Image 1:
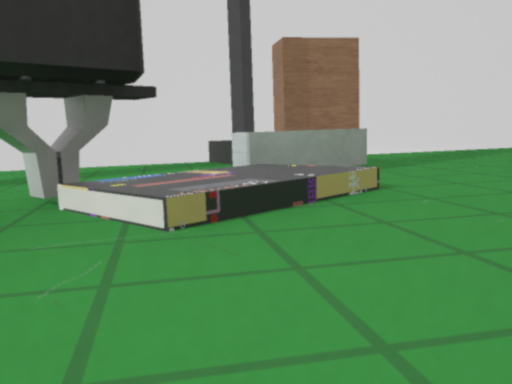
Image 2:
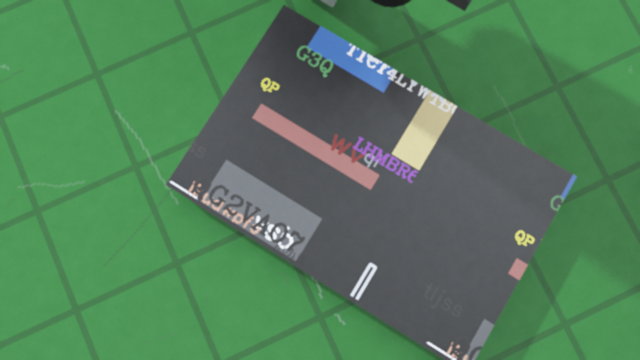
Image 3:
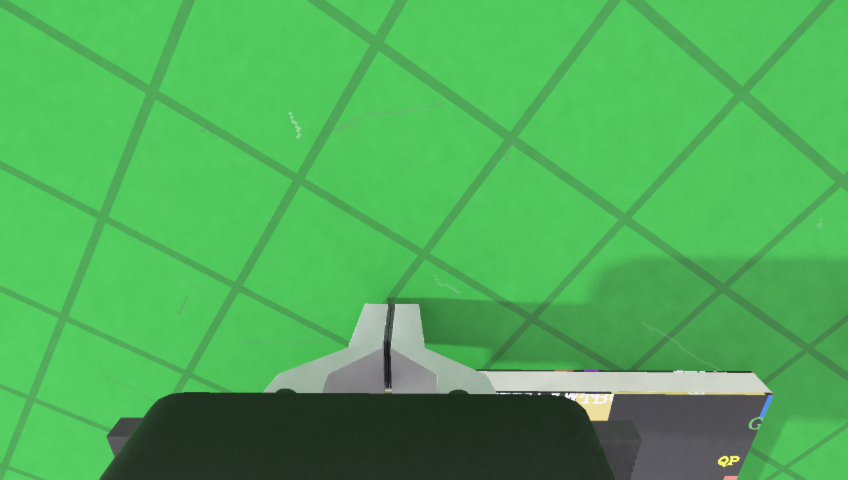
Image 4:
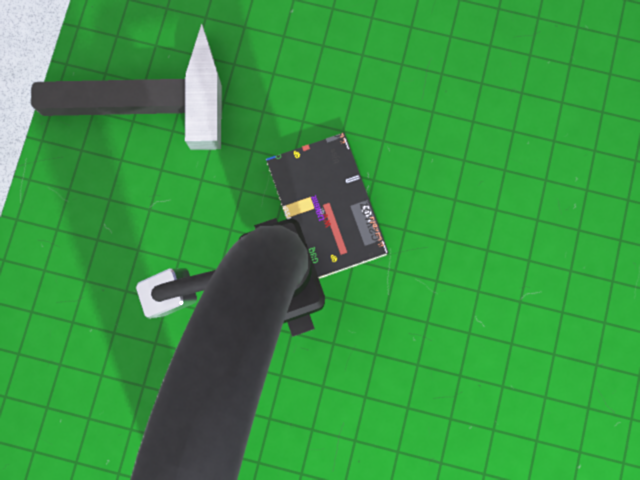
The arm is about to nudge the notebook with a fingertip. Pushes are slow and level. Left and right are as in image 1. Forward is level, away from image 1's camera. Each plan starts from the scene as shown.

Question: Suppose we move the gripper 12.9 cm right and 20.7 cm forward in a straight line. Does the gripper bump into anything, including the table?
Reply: Yes.

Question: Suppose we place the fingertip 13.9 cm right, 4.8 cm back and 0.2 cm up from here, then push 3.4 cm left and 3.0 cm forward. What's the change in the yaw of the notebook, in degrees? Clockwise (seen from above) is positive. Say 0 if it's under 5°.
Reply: 0

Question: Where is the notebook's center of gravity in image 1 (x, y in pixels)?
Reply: [230, 186]
